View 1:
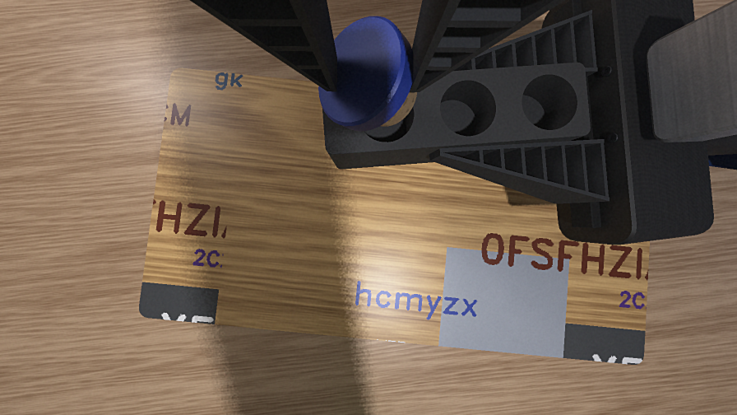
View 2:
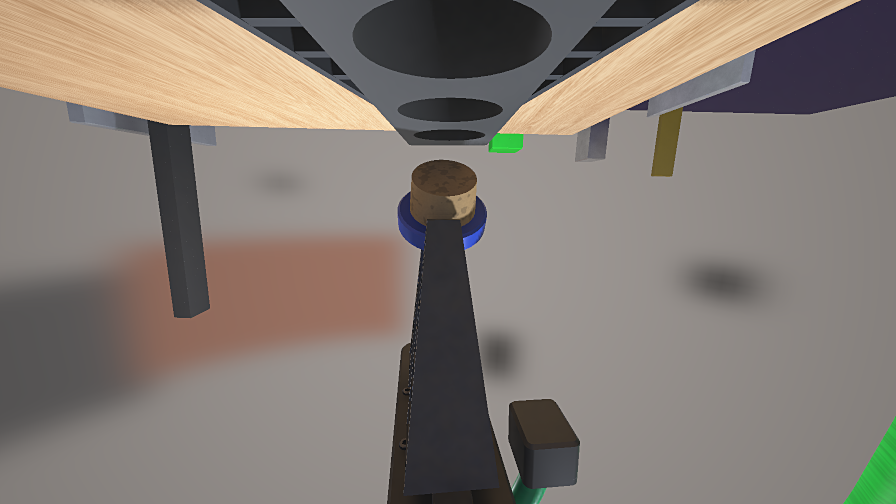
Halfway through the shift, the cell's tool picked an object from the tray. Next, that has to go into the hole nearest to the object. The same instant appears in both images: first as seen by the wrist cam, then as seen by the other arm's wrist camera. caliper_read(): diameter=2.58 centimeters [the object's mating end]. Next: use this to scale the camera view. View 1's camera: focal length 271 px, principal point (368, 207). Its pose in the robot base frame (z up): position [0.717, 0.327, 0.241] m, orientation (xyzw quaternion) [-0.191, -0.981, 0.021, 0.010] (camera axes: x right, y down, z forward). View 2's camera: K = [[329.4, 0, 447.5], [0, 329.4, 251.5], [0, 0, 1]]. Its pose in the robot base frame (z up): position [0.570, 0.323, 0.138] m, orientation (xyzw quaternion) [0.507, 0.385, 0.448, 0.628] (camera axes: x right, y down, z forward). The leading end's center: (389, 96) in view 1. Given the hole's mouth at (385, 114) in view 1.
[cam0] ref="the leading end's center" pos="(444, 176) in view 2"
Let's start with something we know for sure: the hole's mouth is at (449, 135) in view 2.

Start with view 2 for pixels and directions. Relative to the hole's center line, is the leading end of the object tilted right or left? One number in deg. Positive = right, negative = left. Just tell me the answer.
+3
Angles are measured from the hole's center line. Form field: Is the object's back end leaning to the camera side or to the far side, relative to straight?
The back end leans 35° to the far side.
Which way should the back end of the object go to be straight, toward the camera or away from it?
Toward the camera, by 35°.
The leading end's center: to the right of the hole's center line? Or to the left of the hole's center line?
Left
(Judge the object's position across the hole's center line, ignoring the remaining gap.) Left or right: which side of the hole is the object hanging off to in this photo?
left
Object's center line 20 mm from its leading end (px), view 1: (360, 75)
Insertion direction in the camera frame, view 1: [-0.01, 0.02, 1.00]
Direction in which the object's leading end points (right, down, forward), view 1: [0.56, 0.03, 0.83]
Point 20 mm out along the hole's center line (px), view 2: (449, 191)
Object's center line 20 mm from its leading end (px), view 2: (442, 218)
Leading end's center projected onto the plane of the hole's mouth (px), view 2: (444, 135)
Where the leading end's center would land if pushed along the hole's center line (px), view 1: (386, 110)
